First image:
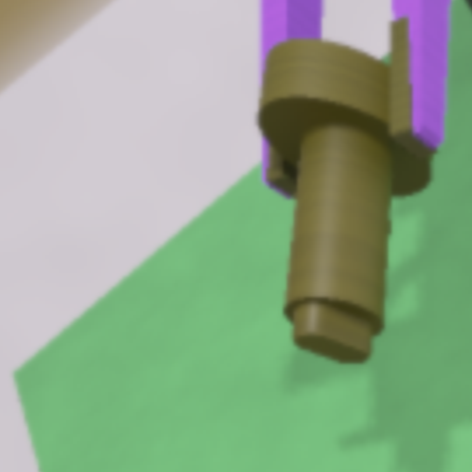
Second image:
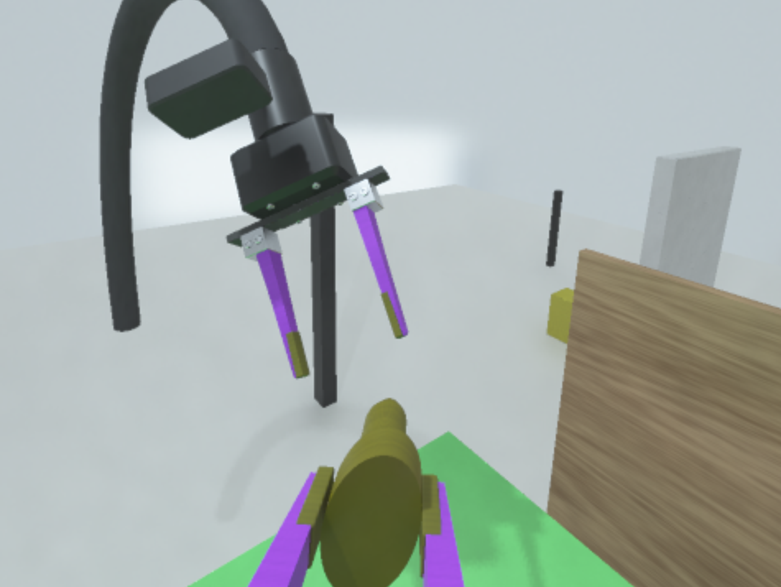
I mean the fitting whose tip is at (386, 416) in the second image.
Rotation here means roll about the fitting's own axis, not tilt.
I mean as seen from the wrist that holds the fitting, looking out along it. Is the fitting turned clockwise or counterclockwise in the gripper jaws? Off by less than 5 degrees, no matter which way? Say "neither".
Clockwise
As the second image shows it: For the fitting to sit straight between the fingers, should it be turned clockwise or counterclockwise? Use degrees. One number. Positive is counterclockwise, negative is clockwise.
+14
